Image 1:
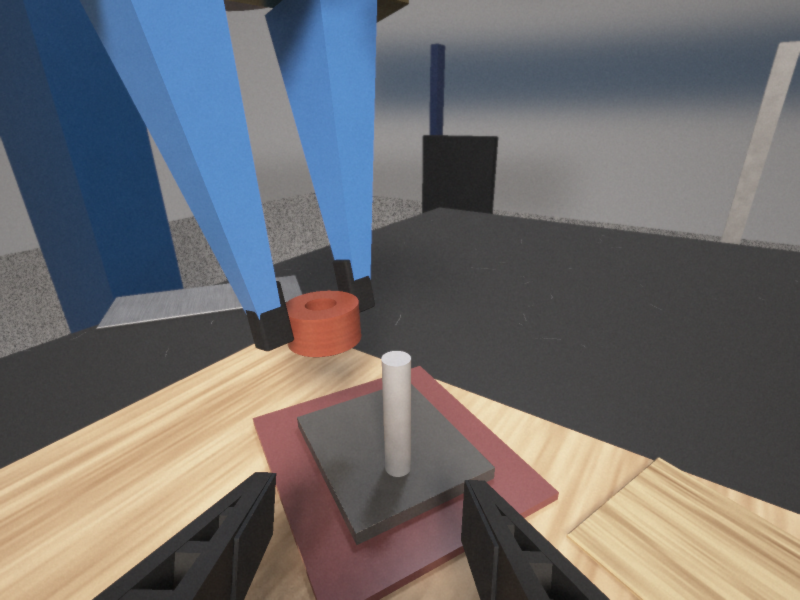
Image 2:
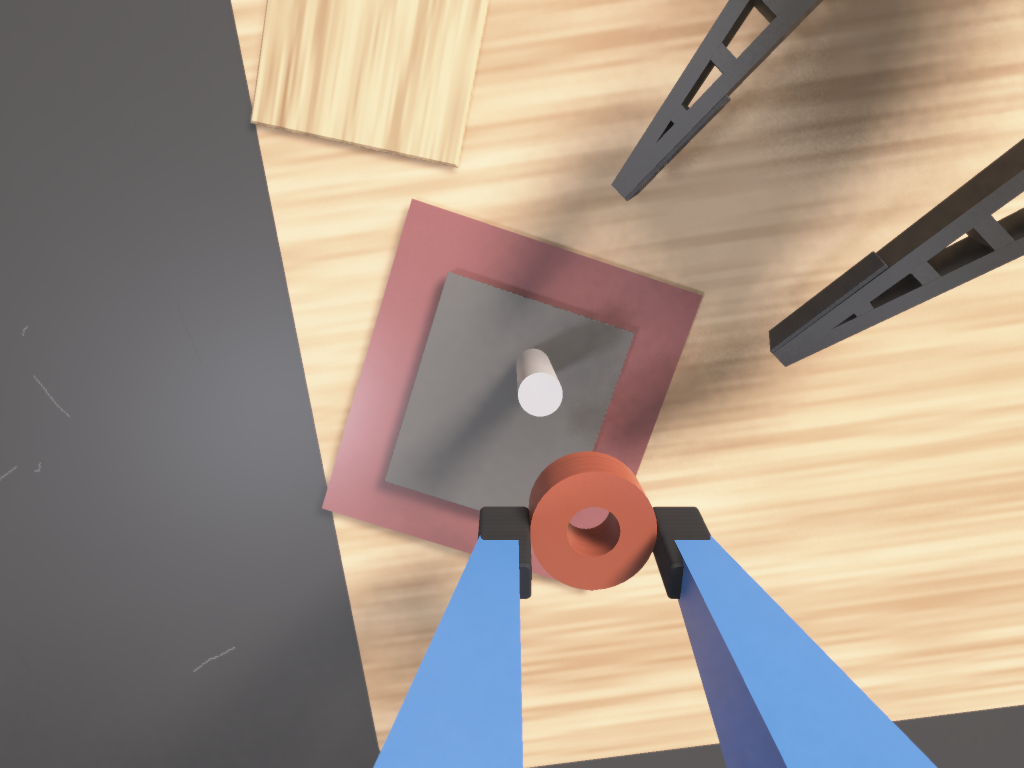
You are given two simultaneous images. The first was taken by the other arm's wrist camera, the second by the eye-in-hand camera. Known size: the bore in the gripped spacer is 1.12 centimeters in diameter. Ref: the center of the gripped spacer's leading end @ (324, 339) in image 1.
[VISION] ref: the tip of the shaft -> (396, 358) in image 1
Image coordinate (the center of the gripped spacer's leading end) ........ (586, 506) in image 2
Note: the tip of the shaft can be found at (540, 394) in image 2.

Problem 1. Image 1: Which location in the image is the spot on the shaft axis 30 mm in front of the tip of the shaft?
(394, 277)

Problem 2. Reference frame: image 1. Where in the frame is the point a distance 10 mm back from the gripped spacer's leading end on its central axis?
(322, 314)

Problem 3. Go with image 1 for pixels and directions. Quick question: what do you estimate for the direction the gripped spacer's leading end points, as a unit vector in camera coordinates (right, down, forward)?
[0.04, 0.93, 0.38]

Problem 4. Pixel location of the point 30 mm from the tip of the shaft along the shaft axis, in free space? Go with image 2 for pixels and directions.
(547, 424)

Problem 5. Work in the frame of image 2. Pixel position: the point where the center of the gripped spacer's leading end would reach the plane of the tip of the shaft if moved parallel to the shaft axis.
(585, 502)

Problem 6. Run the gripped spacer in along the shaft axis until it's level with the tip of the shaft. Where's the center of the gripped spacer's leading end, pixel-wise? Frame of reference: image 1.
(325, 344)

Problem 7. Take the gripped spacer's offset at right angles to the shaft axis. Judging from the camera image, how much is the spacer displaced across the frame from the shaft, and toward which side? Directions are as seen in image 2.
3 mm toward the right

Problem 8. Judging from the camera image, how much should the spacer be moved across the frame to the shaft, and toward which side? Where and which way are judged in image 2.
3 mm toward the left

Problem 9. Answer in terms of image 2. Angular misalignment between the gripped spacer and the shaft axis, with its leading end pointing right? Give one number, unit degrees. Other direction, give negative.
0.7

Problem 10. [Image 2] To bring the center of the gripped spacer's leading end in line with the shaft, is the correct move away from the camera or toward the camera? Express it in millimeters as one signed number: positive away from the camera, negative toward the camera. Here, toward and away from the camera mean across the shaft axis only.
-28

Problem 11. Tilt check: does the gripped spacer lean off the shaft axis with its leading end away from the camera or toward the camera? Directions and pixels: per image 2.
toward

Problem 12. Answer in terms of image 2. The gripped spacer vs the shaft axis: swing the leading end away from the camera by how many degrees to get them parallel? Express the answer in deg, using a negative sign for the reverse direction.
2.1

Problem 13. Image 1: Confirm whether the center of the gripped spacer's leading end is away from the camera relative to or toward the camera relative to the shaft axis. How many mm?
away, 13 mm

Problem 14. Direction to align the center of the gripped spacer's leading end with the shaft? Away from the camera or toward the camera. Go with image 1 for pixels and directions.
toward
